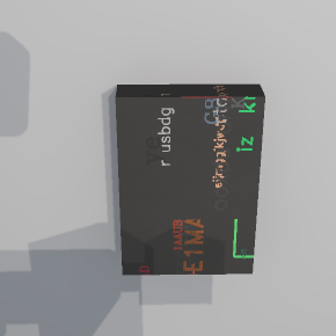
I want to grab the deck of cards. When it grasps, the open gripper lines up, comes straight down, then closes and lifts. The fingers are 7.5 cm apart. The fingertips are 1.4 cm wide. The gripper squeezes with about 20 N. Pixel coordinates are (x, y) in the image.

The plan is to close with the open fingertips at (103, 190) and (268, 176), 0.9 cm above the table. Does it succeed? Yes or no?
Yes
